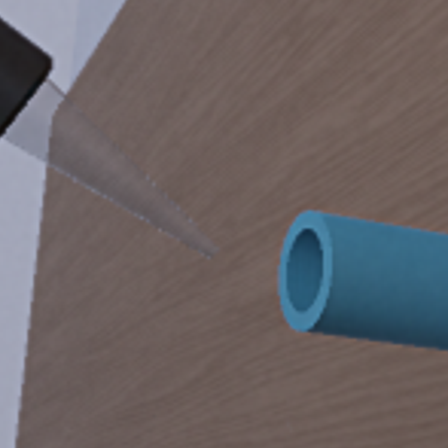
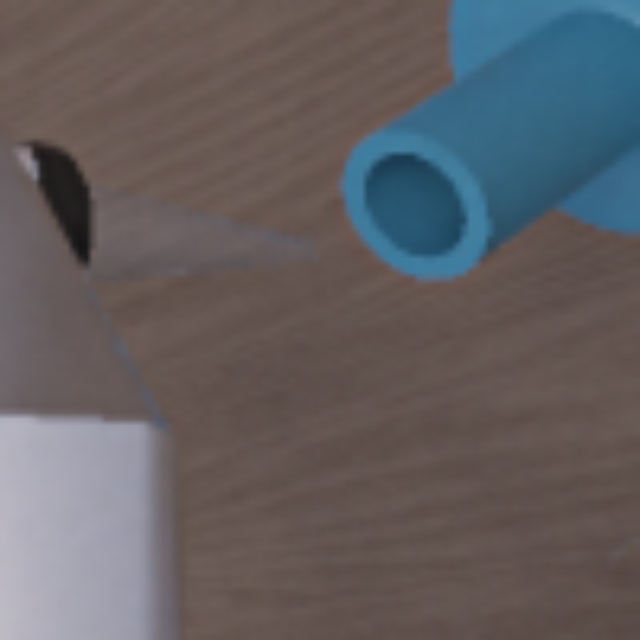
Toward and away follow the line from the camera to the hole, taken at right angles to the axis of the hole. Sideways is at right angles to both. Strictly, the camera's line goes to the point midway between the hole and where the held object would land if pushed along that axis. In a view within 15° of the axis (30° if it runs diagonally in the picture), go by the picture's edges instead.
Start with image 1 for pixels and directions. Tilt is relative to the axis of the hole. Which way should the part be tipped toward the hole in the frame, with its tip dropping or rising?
rising

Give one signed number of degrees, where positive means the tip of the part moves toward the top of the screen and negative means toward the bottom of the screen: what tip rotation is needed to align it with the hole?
27

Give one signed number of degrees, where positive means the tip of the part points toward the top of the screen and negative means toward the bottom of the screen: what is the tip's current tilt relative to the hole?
-27

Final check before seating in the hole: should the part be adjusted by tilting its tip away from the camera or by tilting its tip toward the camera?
It should be adjusted by tilting its tip 4° away from the camera.

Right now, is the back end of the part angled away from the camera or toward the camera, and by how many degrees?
Away from the camera, 4 degrees

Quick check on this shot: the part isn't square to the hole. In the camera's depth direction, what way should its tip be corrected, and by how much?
Away from the camera, 4°

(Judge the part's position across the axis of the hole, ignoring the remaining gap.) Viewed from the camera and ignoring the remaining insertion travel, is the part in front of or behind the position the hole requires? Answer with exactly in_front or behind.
behind

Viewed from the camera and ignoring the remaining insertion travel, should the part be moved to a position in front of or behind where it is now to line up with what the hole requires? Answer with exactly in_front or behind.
in_front
